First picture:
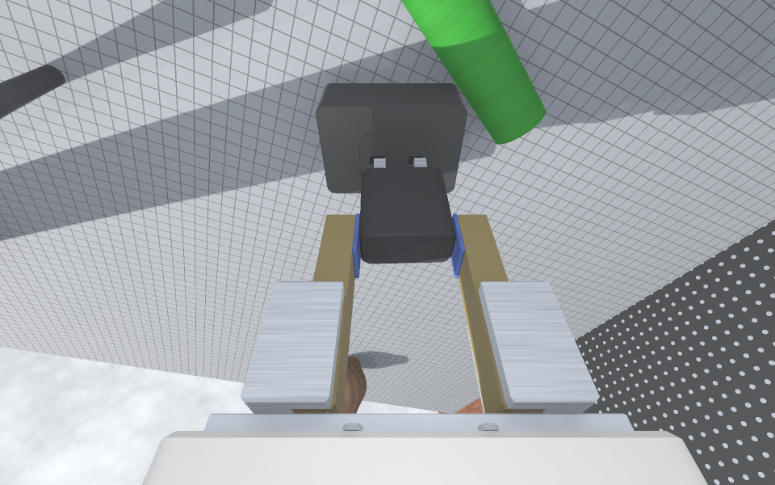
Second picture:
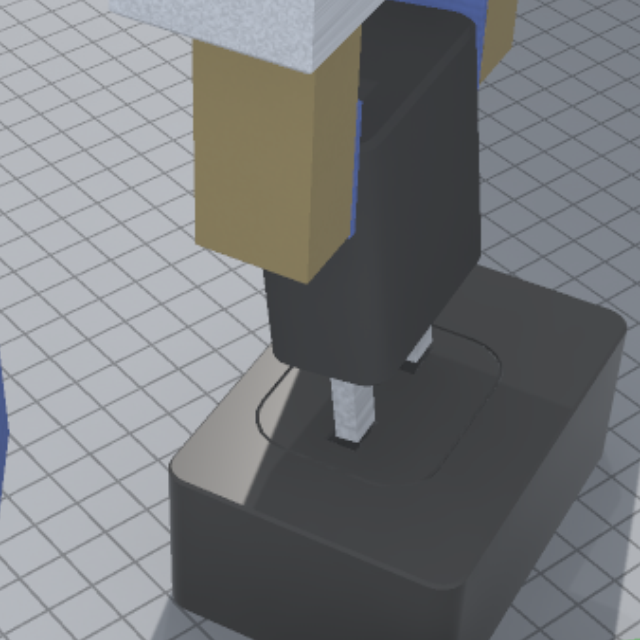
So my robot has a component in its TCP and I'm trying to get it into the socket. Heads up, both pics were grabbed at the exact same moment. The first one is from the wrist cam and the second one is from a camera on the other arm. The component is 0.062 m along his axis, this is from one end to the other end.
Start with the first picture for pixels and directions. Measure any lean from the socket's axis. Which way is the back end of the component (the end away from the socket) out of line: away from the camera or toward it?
Away from the camera
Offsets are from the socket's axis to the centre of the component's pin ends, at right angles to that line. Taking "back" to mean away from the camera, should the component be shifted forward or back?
back
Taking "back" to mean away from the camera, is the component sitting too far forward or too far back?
too far forward
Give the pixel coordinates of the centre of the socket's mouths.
(395, 160)
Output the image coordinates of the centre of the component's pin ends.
(399, 160)
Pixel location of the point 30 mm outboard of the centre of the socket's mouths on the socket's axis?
(397, 192)
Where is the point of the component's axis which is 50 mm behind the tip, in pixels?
(405, 229)
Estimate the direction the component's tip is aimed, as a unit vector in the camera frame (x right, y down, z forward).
[-0.03, -0.78, 0.63]
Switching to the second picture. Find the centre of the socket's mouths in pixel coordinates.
(380, 392)
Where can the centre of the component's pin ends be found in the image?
(385, 389)
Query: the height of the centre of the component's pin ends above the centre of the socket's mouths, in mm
2.8 mm
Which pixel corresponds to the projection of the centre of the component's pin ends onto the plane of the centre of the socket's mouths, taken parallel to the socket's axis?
(384, 402)
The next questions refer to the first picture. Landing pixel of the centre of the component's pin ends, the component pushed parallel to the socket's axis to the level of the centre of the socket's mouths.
(399, 157)
